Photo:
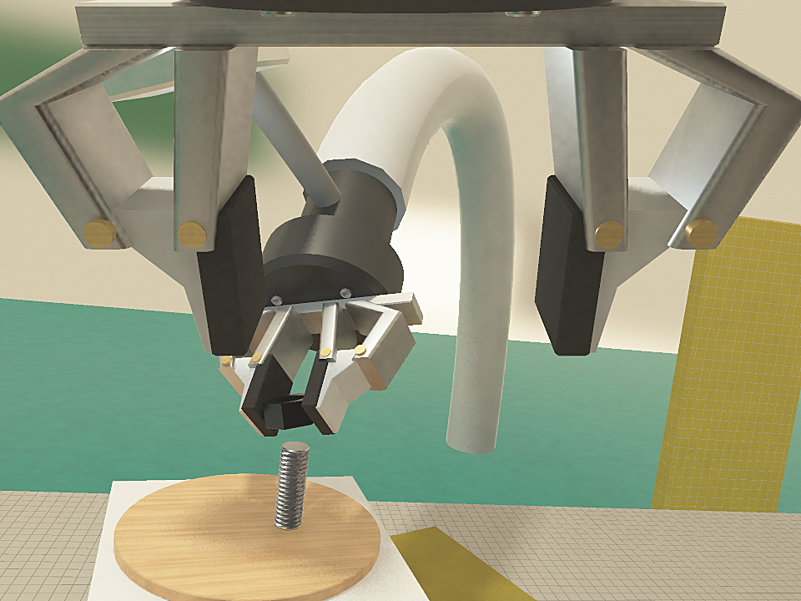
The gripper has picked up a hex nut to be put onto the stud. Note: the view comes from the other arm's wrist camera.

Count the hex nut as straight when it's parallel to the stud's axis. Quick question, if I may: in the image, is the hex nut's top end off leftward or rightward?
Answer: It is off 12° leftward.
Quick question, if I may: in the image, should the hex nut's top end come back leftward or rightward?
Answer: It should come back 12° rightward.
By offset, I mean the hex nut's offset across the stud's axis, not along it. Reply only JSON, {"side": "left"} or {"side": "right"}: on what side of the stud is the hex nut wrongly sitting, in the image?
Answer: {"side": "left"}
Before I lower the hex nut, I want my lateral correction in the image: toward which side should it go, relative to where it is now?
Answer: The right.
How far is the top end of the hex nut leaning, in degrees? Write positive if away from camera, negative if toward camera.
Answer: +7°
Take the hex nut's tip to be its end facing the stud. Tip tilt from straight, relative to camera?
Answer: 7° toward the camera.
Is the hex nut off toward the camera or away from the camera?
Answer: toward the camera
